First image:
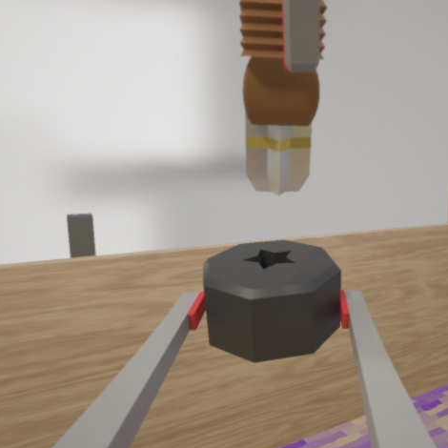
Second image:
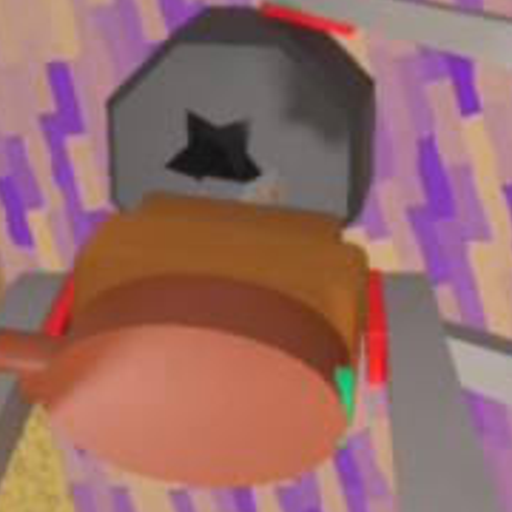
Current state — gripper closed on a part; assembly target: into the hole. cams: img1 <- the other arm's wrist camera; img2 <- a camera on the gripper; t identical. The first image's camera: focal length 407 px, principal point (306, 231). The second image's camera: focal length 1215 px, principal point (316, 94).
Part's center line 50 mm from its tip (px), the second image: (206, 364)
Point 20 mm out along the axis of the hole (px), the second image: (185, 198)
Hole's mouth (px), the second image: (216, 157)
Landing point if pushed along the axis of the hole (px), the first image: (280, 272)
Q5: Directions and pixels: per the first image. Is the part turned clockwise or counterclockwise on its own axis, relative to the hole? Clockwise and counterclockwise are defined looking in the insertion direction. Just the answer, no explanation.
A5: Counterclockwise
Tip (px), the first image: (277, 189)
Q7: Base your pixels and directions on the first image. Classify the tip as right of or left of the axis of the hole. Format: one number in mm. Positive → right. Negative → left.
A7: +2.9
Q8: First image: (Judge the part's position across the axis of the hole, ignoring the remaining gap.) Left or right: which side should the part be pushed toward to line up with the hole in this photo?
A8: left
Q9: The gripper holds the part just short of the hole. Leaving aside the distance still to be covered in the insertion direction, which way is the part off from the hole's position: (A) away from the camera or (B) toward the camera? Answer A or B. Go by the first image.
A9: B
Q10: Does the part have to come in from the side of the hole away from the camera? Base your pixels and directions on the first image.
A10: No
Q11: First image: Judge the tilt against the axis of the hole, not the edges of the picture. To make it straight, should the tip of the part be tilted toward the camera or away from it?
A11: The tip should be tilted 5.1° toward the camera.
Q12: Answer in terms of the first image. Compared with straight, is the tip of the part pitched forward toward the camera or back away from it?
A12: The tip is pitched back away from the camera.
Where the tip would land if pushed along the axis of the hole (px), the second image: (288, 154)
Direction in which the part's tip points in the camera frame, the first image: [-0.04, 0.92, 0.39]
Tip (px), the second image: (257, 209)
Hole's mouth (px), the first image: (270, 258)
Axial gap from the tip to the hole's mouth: 25.7 mm
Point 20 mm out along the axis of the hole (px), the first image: (268, 199)
